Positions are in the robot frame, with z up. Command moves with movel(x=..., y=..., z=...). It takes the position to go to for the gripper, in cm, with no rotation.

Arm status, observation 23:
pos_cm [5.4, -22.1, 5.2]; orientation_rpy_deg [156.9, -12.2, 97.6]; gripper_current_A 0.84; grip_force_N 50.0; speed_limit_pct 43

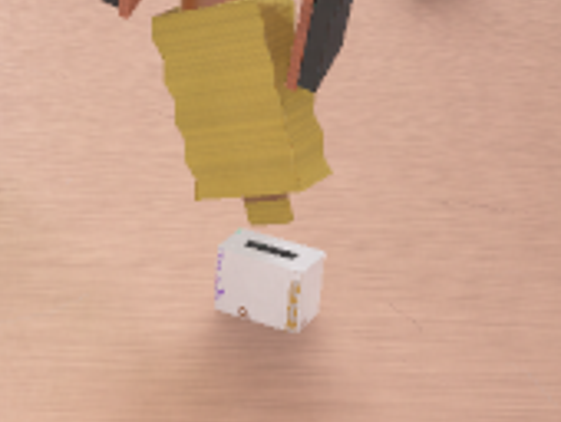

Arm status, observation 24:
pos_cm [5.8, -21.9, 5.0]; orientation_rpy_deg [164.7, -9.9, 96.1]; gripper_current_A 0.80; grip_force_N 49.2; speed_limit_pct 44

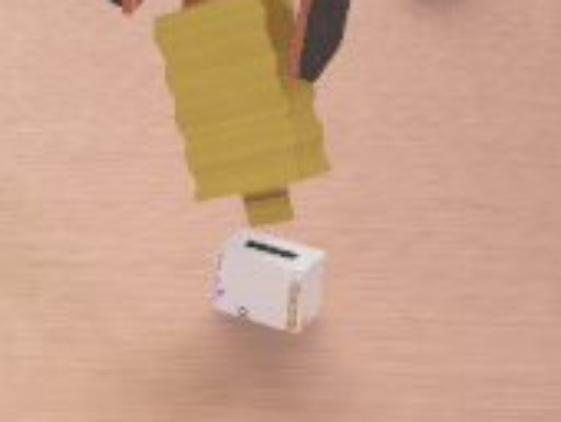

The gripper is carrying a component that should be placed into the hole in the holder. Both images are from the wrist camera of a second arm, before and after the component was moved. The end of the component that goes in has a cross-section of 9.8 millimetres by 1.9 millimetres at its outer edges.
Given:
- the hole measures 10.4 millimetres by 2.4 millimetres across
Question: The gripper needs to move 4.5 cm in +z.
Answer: movel(x=5.8, y=-21.9, z=9.5)
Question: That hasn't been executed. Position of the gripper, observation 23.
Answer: [5.4, -22.1, 5.2]
